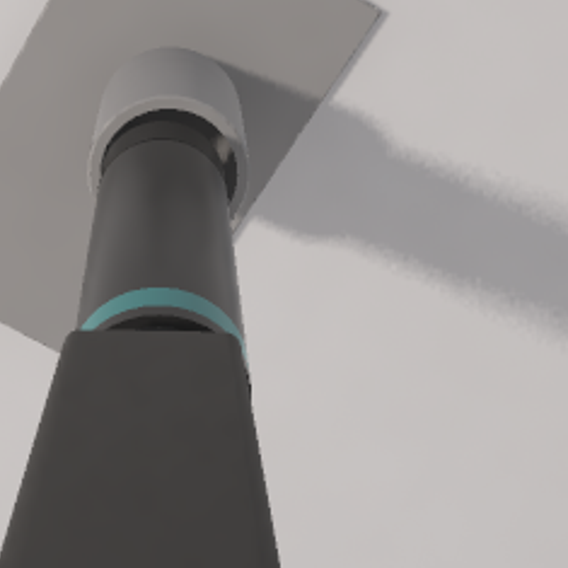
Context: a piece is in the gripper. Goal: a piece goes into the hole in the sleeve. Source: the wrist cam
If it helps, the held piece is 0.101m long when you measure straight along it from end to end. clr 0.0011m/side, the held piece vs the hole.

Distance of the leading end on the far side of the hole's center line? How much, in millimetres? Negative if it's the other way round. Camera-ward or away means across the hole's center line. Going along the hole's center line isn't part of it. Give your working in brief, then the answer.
Leading end at [162, 178], hole at [168, 175]
Gap along the axis ≈ 1.4 mm
Pushed straight in, it lands at [162, 175]
Its miss has a component of 0.6 px away from the camera
Scale that way ≈ 6.22 px/mm
Offset = 0.6 / 6.22 = 0.1 mm
Answer: 0.1

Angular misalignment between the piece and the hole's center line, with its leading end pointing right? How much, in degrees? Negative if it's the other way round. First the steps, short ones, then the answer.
Leading end at [162, 178]
50 mm back along its center line: [159, 328]
If it were straight, that would be at [156, 327]
The difference has a component of 3.1 px right
At about 8.89 px/mm, that's 3.1 / 8.89 = 0.3 mm
Its rear end leans asin(0.3 / 50) = 0° that way
Answer: 0

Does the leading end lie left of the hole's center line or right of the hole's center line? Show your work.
Leading end at [162, 178], hole at [168, 175]
Gap along the axis ≈ 1.4 mm
Pushed straight in, it lands at [162, 175]
Its miss has a component of 5.9 px left
Scale that way ≈ 6.58 px/mm
Offset = 5.9 / 6.58 = 0.9 mm
Answer: left
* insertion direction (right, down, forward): [0.02, -0.40, 0.92]
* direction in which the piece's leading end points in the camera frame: [0.01, -0.40, 0.92]
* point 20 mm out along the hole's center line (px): [167, 223]
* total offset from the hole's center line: 0.9 mm
